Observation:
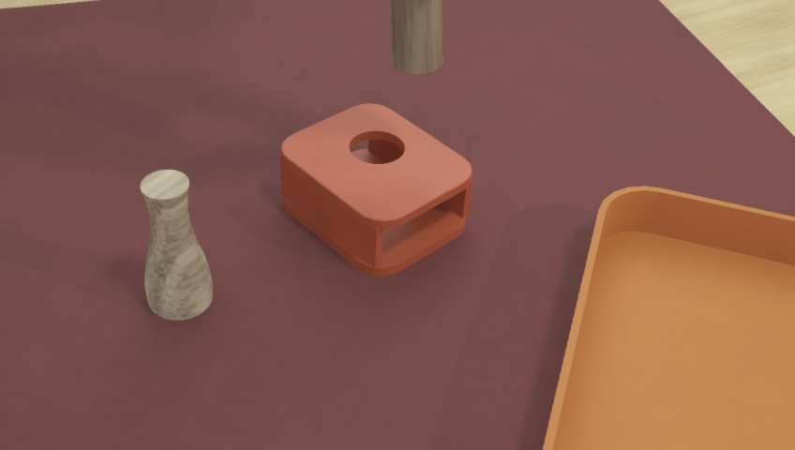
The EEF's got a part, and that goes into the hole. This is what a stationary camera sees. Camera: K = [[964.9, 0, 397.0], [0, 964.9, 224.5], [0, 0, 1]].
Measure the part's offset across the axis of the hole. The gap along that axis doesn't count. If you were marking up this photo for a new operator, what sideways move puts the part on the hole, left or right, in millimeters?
Left, 12.6 mm
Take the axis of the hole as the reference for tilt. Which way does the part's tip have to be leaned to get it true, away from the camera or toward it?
Away
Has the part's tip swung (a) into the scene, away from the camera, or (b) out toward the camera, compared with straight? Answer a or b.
b
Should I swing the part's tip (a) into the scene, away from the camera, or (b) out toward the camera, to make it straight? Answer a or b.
a
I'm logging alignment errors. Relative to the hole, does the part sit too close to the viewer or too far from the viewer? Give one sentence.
It sits too close to the viewer.
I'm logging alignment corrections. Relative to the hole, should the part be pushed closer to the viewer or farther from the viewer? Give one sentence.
It should be pushed farther from the viewer.
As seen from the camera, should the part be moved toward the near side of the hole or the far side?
far
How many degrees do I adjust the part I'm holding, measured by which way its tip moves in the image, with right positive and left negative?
-4.8°
